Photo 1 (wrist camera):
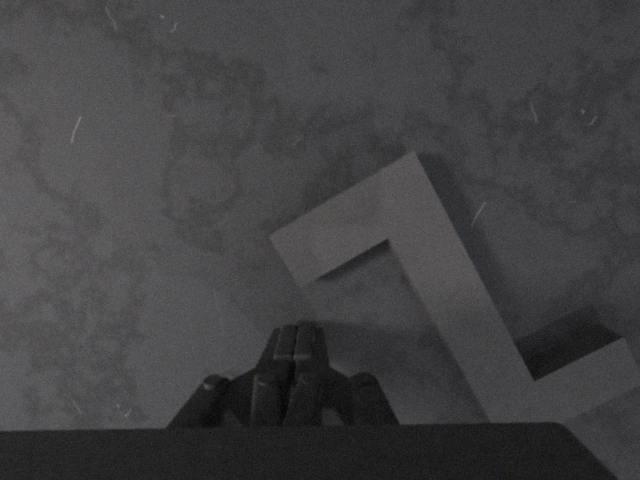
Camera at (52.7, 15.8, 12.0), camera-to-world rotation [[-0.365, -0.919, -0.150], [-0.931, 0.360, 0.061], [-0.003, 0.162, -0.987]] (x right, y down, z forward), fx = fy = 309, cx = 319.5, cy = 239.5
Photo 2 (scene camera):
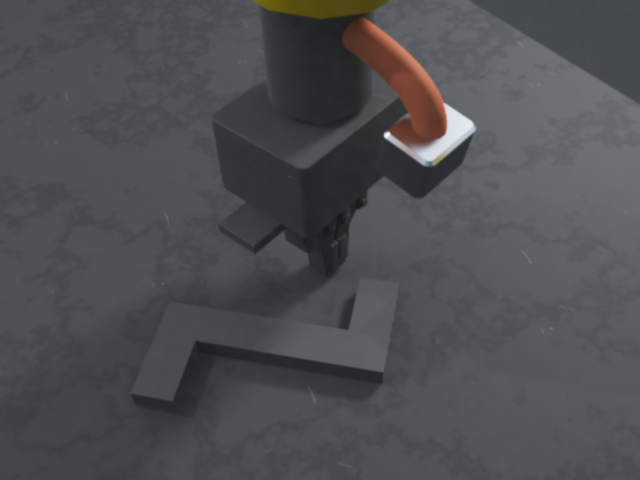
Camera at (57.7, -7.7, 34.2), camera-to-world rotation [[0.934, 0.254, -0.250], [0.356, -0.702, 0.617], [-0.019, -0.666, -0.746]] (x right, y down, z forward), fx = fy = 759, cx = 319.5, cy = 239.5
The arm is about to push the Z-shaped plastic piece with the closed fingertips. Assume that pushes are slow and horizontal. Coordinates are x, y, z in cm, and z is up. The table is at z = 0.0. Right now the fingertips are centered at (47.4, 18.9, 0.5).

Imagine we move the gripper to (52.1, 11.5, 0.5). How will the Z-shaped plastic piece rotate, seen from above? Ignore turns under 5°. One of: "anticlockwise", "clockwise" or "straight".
clockwise

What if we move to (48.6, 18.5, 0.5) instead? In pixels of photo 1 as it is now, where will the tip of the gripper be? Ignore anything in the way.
(296, 314)
